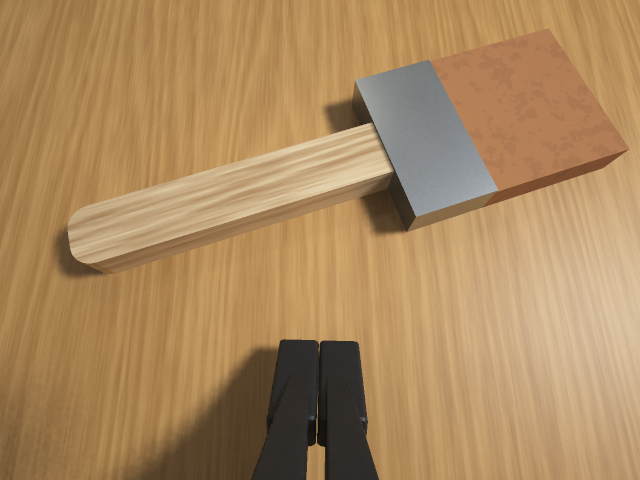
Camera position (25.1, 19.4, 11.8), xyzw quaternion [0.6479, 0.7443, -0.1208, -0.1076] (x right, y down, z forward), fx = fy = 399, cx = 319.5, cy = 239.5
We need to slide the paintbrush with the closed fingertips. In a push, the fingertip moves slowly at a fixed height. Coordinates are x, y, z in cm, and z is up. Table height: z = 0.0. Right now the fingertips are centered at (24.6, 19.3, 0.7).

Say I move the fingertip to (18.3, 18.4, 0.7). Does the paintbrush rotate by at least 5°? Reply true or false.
true
